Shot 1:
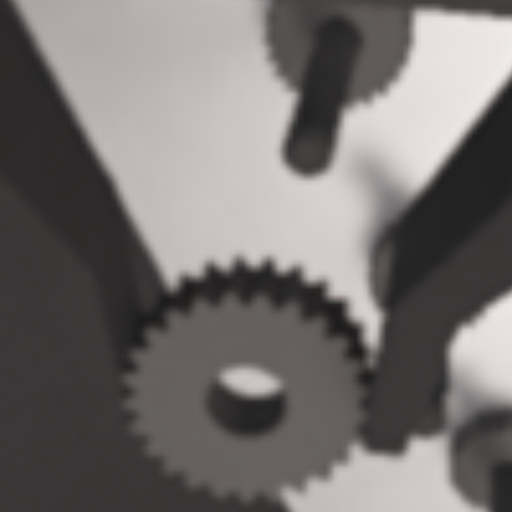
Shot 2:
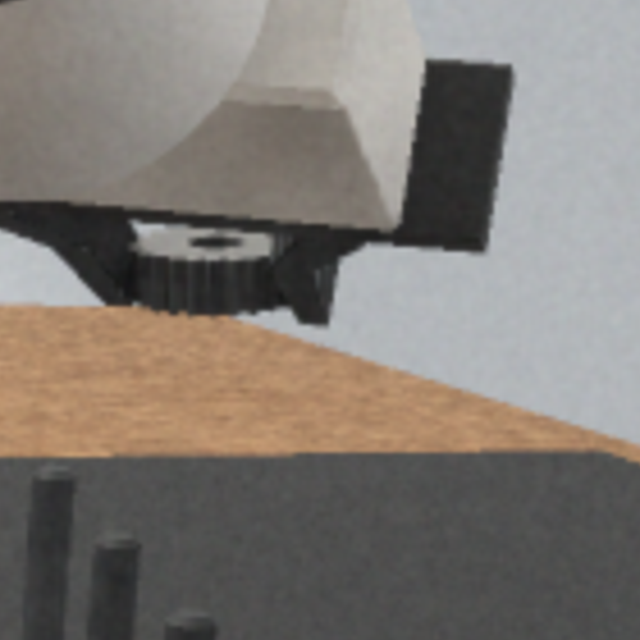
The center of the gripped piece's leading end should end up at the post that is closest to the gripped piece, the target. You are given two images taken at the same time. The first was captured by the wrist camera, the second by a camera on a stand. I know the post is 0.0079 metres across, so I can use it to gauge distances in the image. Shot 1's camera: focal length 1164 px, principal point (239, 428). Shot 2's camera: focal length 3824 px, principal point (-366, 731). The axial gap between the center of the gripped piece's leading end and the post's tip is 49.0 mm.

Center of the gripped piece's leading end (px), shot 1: (254, 361)
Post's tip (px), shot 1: (306, 157)
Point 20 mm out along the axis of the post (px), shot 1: (287, 227)
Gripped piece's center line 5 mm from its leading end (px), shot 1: (249, 386)
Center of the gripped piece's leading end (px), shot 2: (215, 297)
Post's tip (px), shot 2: (191, 613)
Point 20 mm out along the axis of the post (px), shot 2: (201, 486)
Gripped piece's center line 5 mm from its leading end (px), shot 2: (216, 264)
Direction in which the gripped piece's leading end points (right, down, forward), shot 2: [0.04, 0.94, 0.33]
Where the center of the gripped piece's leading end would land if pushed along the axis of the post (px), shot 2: (191, 613)
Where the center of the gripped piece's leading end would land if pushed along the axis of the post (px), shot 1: (307, 158)

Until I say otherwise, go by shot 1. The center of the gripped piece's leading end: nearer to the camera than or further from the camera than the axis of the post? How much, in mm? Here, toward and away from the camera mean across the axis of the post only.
Further, 0.1 mm

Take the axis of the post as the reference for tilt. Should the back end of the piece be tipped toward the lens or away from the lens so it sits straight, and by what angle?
Away from the lens, 5°

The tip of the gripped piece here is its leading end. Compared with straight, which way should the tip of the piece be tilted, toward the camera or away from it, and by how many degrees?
Toward the camera, 5°
